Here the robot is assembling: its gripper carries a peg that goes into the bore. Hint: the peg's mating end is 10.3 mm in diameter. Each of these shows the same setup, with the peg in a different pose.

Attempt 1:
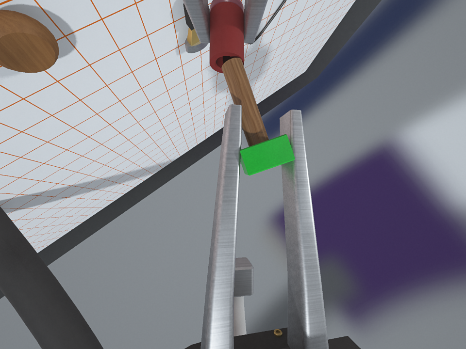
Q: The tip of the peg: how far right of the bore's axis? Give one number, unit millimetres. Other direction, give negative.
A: 2.4

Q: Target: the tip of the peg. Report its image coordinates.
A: [231, 64]

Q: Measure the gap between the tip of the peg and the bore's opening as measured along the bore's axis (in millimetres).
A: 1.9 mm

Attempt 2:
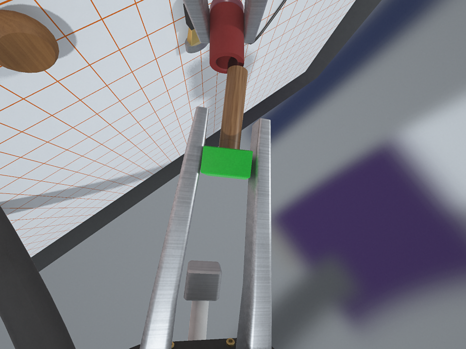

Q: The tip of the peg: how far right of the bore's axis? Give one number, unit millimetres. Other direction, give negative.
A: 5.4

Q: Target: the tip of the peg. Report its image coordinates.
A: [237, 71]

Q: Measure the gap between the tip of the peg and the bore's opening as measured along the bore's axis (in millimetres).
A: 3.3 mm

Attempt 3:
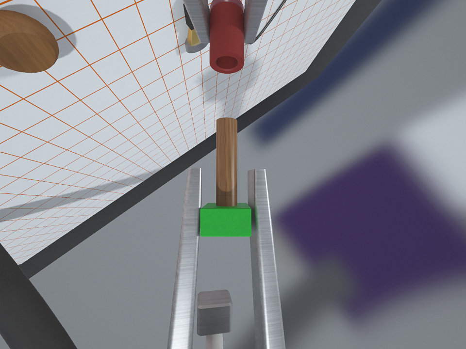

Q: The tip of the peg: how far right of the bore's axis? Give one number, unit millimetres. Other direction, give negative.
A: 0.0

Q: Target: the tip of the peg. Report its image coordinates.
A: [226, 120]

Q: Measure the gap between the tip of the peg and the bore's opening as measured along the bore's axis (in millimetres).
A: 28.8 mm

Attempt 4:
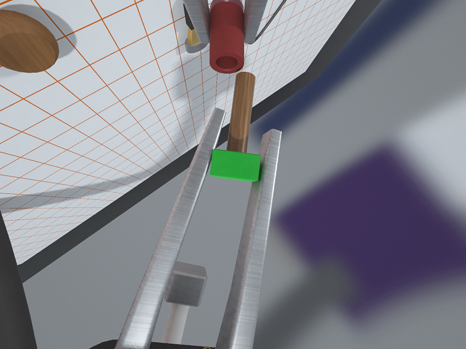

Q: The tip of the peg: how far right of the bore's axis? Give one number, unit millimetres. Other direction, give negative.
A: 9.6

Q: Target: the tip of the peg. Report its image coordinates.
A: [245, 77]

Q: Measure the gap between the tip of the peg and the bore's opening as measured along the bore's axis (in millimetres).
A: 4.6 mm

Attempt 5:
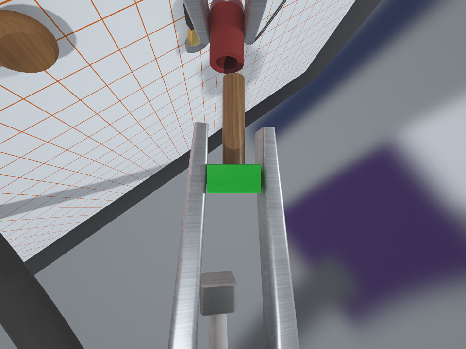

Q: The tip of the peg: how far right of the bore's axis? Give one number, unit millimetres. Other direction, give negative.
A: 3.3

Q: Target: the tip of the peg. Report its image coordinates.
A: [233, 78]

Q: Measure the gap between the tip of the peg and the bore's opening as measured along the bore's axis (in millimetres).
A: 10.3 mm

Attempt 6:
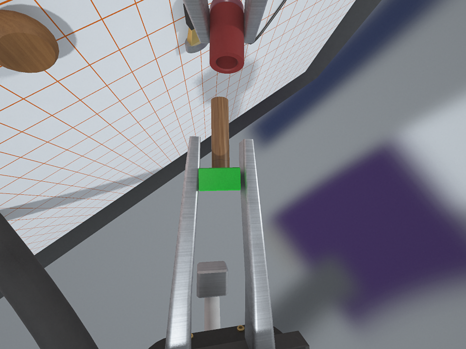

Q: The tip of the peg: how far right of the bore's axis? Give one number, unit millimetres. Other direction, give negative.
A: -3.8

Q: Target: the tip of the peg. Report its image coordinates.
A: [219, 100]

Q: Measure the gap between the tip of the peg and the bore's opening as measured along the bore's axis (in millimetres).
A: 10.5 mm

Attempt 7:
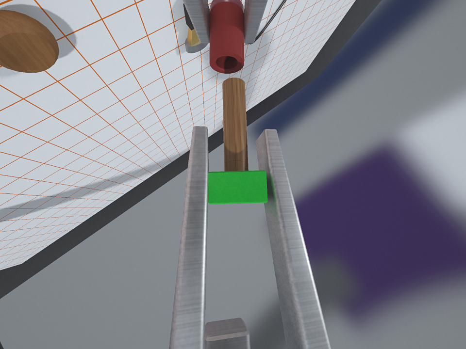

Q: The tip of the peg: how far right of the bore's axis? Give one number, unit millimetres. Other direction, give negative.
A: 3.3

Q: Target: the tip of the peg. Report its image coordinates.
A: [233, 84]

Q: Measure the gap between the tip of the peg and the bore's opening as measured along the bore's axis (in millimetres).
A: 14.6 mm
